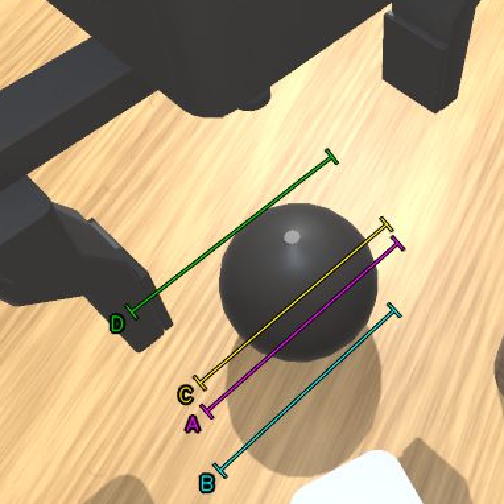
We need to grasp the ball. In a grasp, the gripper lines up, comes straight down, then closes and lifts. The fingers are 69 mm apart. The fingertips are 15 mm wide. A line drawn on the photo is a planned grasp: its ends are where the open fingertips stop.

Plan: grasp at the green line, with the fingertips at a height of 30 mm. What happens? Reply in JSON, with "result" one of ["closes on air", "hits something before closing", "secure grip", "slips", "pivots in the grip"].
{"result": "slips"}
